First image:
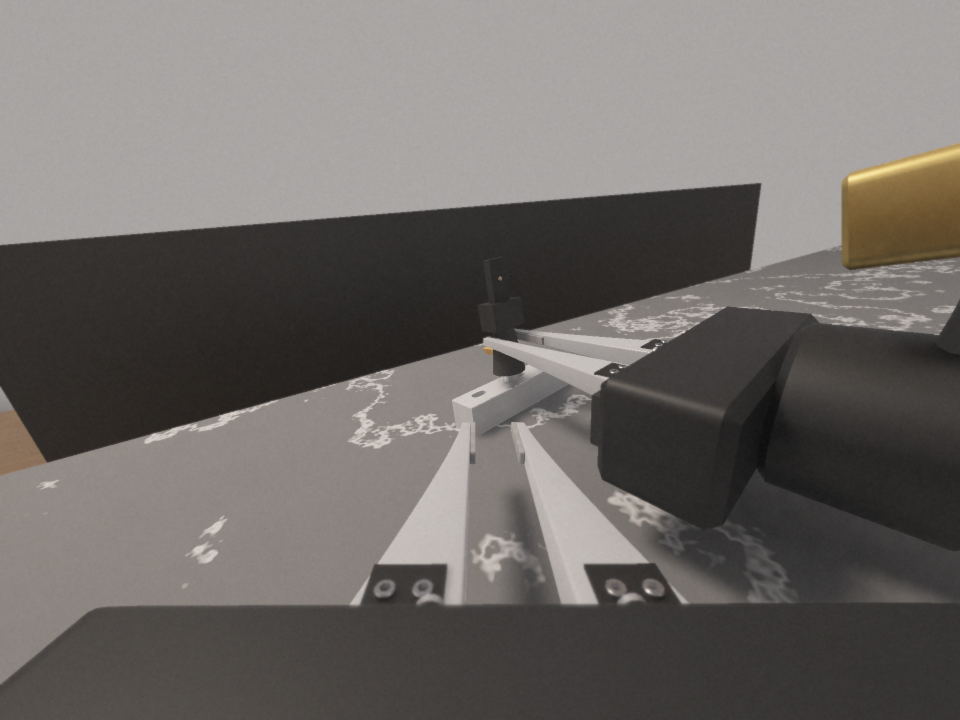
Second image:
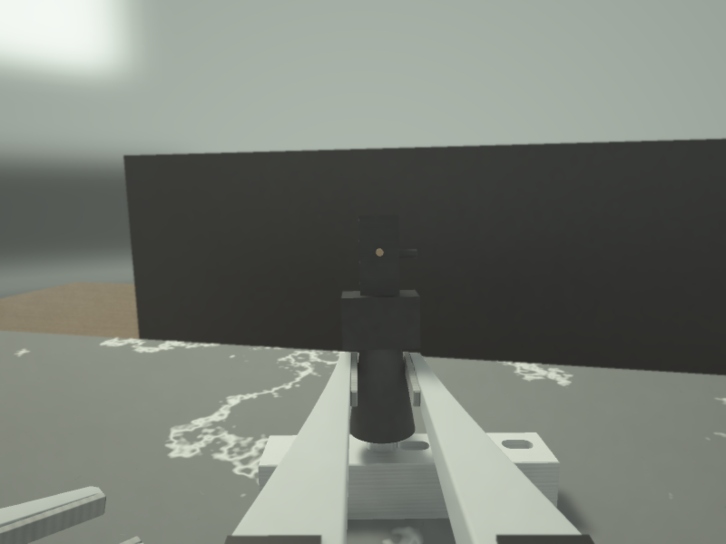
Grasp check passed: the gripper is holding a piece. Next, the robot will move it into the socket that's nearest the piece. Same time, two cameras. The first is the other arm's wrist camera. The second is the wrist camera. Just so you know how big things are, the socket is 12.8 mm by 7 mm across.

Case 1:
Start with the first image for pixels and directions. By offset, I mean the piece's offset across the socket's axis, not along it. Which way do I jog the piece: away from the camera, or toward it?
away

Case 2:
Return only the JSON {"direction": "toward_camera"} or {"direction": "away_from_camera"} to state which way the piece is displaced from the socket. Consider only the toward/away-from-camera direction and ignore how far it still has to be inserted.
{"direction": "toward_camera"}

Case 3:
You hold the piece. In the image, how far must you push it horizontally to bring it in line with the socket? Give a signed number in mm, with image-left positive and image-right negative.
-6.3 mm

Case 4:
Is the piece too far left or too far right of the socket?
left

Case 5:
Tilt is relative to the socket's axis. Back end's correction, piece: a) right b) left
a
